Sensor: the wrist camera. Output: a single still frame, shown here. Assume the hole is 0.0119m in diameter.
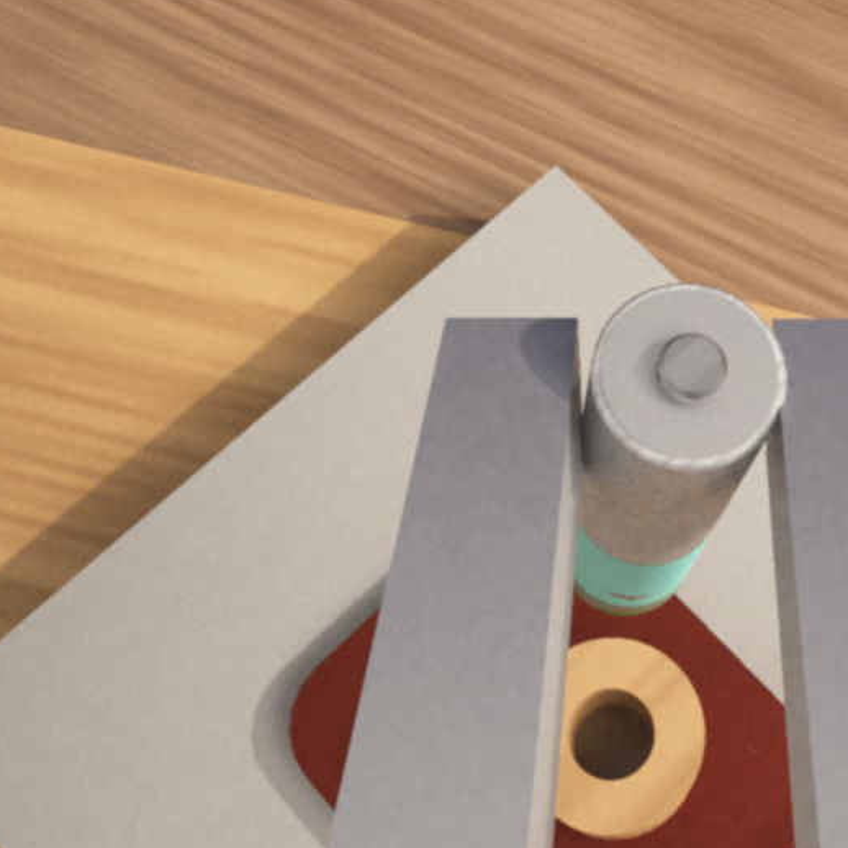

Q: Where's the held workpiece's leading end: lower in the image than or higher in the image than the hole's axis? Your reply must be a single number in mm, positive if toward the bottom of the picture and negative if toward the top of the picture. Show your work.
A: Leading end at (624, 549), hole at (611, 734)
Gap along the axis ≈ 89.8 mm
Pushed straight in, it lands at (633, 683)
Its miss has a component of 50.5 px toward the top of the picture
Scale that way ≈ 7.68 px/mm
Offset = 50.5 / 7.68 = 6.6 mm
So: -6.6
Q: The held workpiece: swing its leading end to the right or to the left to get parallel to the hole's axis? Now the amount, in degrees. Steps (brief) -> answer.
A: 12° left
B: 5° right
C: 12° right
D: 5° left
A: Leading end at (624, 549)
30 mm back along its center line: (663, 445)
If it were straight, that would be at (618, 449)
The difference has a component of 44.5 px to the right
At about 16.25 px/mm, that's 44.5 / 16.25 = 2.7 mm
Its upper end leans asin(2.7 / 30) = 5° that way, so its leading end points to the left
So: B
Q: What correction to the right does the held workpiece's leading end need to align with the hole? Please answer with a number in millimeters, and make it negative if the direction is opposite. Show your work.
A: Leading end at (624, 549), hole at (611, 734)
Gap along the axis ≈ 89.8 mm
Pushed straight in, it lands at (633, 683)
Its miss has a component of 21.3 px to the right
Scale that way ≈ 7.34 px/mm
Offset = 21.3 / 7.34 = 2.9 mm
So: -2.9
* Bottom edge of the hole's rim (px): (610, 780)
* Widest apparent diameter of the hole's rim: 93 px
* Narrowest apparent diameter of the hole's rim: 87 px
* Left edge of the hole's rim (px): (567, 734)
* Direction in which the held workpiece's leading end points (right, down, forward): [-0.10, 0.41, 0.91]
